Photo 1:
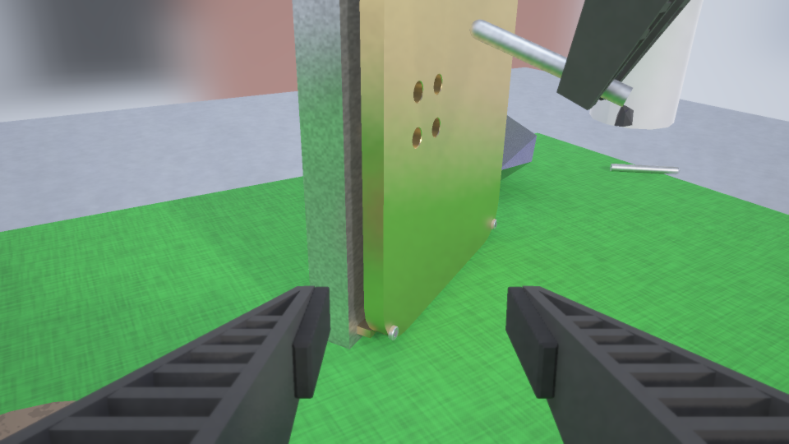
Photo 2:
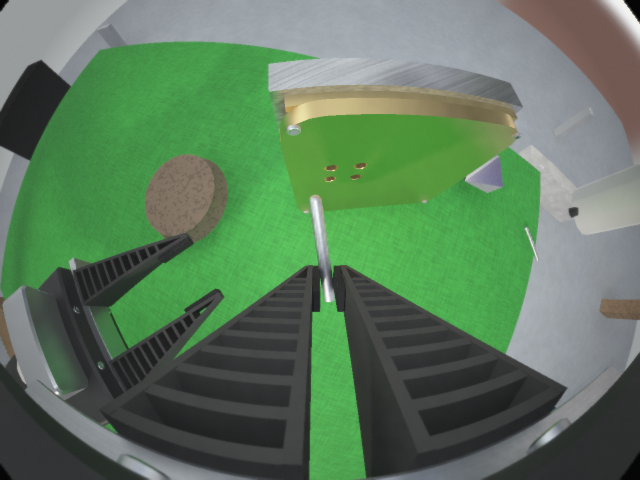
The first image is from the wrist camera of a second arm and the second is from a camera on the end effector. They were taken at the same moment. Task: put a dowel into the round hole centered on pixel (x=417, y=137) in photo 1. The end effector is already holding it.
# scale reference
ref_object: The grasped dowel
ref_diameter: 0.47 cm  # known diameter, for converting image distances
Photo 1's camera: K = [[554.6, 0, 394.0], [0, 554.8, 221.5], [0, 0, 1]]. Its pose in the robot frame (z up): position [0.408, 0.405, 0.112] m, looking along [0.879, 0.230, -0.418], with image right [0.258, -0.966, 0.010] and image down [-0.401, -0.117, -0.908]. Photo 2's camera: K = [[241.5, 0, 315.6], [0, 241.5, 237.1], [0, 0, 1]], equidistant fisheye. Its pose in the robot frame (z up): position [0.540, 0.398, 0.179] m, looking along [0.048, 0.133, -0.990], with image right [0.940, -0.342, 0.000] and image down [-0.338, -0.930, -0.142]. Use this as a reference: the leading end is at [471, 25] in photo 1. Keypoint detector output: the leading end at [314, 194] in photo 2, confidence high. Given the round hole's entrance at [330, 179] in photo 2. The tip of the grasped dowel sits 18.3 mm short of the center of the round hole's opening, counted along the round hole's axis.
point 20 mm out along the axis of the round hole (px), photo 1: [481, 148]
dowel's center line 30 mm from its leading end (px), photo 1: [587, 78]
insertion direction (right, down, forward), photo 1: [-0.88, -0.21, 0.43]
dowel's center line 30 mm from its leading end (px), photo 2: [326, 275]
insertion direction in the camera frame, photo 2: [-0.11, -0.98, 0.14]
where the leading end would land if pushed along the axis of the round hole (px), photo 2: [309, 149]
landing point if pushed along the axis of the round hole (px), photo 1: [403, 21]
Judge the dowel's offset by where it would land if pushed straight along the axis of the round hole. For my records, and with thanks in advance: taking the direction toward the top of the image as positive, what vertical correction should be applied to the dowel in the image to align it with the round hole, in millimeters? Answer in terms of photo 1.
-30.0 mm
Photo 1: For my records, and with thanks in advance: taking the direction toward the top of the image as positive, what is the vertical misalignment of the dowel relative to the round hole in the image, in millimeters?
+30.0 mm
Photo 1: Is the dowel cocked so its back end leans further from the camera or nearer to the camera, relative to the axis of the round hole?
further
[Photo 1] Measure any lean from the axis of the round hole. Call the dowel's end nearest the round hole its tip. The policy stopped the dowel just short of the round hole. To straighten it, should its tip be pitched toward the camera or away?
Its tip should be pitched away from the camera.
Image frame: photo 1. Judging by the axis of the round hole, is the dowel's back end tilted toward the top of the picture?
no
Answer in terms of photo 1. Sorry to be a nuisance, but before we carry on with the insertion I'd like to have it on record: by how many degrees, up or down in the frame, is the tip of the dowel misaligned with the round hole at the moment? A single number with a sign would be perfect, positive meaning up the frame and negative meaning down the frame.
+18°
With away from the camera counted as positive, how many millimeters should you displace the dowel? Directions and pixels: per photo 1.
16.2 mm
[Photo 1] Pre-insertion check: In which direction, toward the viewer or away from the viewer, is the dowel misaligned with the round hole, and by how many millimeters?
Toward the viewer, 16.2 mm
